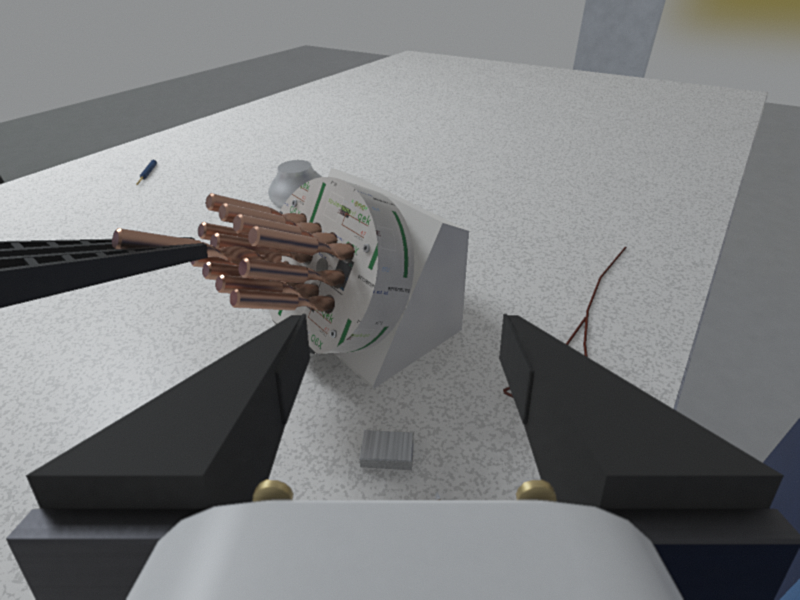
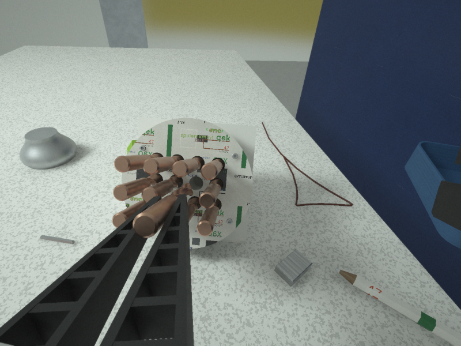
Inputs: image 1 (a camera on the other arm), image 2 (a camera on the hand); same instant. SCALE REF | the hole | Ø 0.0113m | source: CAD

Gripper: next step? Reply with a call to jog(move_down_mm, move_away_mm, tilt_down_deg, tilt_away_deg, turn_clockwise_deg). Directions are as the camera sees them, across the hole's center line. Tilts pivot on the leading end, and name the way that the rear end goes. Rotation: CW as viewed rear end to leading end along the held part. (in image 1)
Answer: jog(0.0, 0.2, 0, 0, 0)
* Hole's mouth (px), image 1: (322, 267)
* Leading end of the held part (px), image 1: (279, 261)
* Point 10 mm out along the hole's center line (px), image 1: (308, 265)
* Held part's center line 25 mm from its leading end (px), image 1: (236, 255)
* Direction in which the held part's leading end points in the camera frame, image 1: [0.64, 0.04, 0.77]
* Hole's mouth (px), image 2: (196, 183)
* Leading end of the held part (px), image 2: (188, 189)
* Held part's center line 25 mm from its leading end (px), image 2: (180, 196)
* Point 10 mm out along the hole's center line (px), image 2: (193, 185)
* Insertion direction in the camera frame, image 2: [0.03, -0.10, 0.99]
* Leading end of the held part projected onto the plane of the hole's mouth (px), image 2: (196, 183)
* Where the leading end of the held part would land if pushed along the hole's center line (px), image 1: (322, 267)
